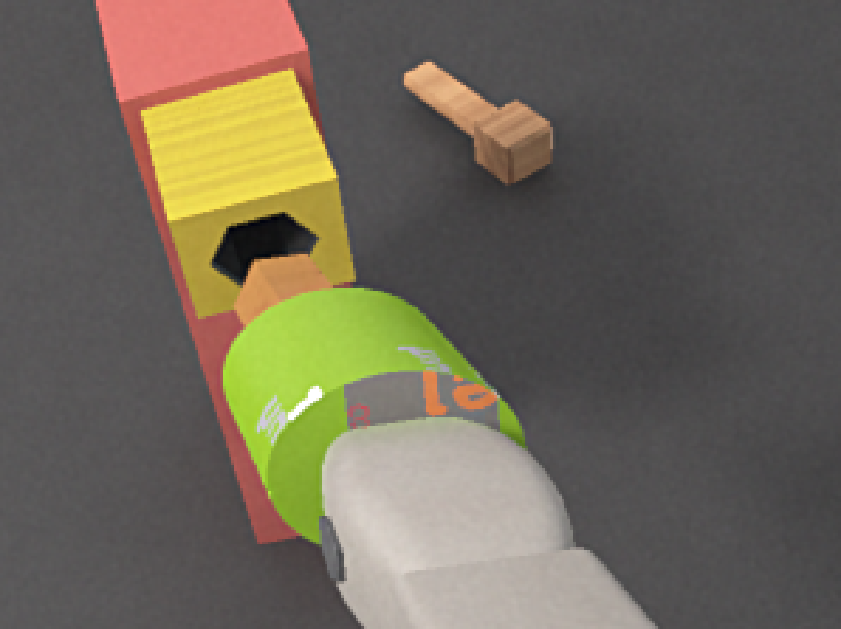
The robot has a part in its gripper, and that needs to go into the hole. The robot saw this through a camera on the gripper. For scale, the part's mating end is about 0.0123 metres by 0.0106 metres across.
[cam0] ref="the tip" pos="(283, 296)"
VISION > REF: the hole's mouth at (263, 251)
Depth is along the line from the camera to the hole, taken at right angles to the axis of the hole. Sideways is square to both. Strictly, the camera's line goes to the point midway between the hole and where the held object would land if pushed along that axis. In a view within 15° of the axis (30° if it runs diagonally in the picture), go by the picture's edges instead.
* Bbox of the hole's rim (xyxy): [216, 216, 312, 284]
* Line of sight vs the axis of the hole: 47°
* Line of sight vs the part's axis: 25°
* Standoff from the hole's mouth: 22.2 mm
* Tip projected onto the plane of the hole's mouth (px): (243, 175)
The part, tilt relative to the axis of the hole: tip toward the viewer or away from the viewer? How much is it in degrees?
Away, 24°
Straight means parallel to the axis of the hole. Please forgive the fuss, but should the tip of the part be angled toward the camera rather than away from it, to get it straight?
Yes
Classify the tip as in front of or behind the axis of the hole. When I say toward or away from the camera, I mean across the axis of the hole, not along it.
In front
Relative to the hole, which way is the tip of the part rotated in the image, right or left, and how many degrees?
Left, 6 degrees
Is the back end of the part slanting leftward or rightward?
It slants rightward.
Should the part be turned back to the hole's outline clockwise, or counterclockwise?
counterclockwise
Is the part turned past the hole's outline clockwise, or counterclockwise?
clockwise
